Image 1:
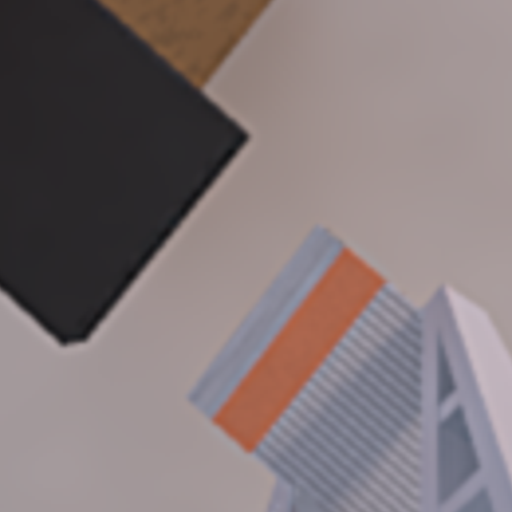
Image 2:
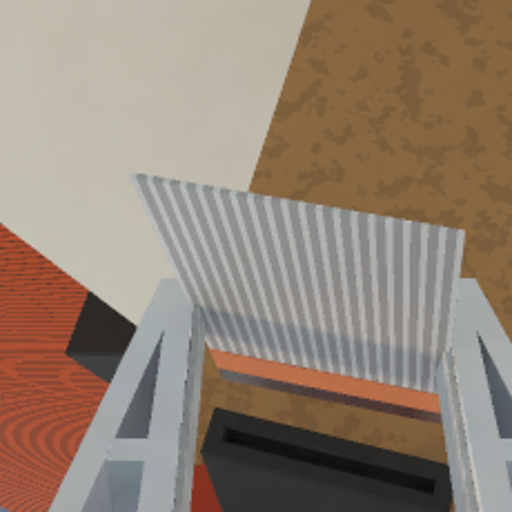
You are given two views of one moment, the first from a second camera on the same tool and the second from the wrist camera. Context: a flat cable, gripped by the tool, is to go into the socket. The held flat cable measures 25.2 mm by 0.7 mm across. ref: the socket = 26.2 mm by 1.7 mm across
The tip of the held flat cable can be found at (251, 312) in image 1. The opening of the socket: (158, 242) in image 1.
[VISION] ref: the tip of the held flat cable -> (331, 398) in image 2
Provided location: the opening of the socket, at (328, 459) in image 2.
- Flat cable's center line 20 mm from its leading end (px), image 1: (385, 427)

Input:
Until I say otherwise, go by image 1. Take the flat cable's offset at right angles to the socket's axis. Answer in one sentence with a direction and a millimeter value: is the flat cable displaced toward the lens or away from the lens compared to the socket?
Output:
It is displaced 3.1 mm away from the lens.

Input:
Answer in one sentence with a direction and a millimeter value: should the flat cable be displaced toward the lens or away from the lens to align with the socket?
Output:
It should be displaced 3.1 mm toward the lens.
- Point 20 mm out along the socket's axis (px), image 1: (292, 363)
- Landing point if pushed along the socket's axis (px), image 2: (331, 433)
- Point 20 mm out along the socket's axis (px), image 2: (326, 402)
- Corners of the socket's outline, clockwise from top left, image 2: (226, 427), (436, 479), (433, 493), (222, 440)
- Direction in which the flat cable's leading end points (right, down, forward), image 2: [0.09, 0.38, 0.92]
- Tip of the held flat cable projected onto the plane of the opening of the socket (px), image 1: (170, 239)

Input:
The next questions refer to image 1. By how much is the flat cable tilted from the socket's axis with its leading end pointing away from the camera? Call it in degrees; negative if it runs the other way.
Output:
4
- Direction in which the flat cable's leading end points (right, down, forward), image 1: [-0.76, -0.64, 0.12]

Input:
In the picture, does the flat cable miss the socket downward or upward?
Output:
It misses upward in the picture.
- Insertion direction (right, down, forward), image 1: [-0.74, -0.67, 0.05]

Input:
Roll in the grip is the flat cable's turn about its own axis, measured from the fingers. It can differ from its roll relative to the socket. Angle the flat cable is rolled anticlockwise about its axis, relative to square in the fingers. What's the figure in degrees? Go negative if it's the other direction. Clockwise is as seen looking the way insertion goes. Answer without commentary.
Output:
-14
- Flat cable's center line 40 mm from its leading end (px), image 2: (301, 246)

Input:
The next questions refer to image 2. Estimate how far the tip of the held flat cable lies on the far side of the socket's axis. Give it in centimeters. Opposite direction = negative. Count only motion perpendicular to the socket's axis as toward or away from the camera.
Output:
0.33

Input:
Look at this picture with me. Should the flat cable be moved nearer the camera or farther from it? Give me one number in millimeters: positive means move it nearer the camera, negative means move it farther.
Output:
+3.3 mm
